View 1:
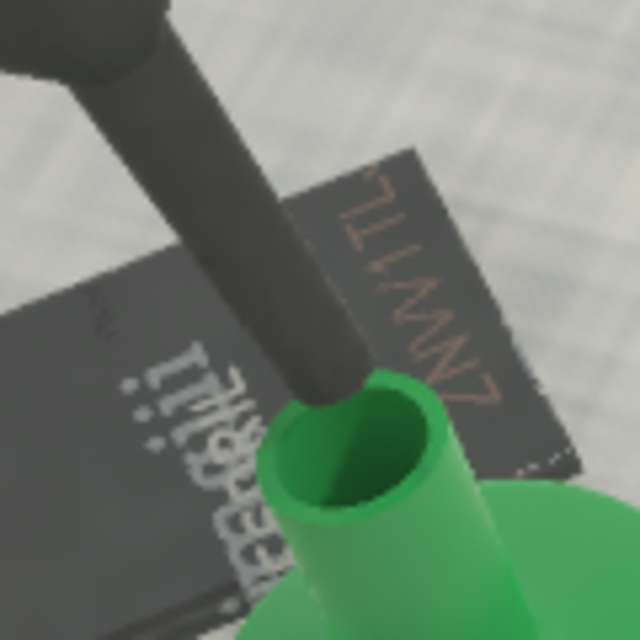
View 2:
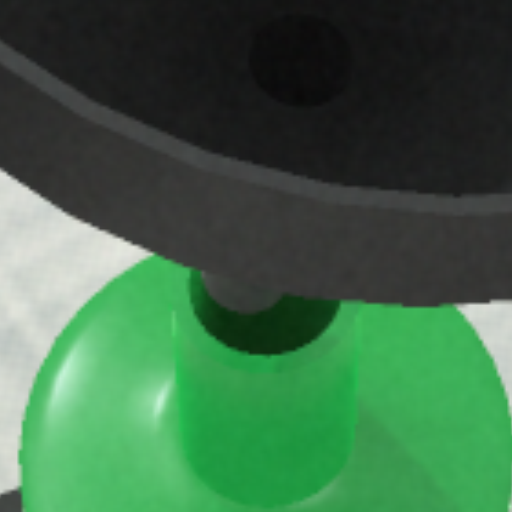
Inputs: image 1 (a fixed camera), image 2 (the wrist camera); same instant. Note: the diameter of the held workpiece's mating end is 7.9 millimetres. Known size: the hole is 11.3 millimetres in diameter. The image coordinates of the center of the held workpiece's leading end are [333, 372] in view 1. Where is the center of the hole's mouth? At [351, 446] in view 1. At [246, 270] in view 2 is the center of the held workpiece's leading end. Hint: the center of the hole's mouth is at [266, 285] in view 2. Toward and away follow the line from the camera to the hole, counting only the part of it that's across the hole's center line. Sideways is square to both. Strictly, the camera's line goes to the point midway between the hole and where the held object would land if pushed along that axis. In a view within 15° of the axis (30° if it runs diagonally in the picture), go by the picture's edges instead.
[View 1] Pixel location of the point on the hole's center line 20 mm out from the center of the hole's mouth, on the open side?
[262, 255]
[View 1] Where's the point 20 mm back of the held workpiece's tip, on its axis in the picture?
[203, 179]
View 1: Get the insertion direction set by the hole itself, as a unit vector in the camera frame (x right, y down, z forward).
[0.18, 0.61, 0.77]
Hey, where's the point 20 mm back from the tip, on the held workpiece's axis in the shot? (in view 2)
[277, 151]
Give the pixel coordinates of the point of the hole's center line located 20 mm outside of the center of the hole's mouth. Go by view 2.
[264, 146]
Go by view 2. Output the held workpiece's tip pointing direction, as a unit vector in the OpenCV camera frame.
[-0.15, 0.49, 0.86]
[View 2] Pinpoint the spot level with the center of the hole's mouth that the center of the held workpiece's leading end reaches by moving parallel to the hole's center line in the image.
[247, 306]
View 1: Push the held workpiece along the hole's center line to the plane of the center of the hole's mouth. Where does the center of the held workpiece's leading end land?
[356, 422]
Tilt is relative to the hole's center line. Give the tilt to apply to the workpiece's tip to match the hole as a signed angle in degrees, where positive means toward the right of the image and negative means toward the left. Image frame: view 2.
+6°
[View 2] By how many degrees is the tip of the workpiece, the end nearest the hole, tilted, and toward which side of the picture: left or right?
6° to the left
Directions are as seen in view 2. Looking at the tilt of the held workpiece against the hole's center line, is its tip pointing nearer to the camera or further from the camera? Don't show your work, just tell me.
further
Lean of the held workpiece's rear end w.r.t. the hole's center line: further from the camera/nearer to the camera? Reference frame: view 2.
nearer
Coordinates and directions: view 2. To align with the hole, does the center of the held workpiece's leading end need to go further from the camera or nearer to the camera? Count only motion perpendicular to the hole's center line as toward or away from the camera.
further
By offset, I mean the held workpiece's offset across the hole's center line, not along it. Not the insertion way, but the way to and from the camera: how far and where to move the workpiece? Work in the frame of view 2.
2 mm farther from the camera
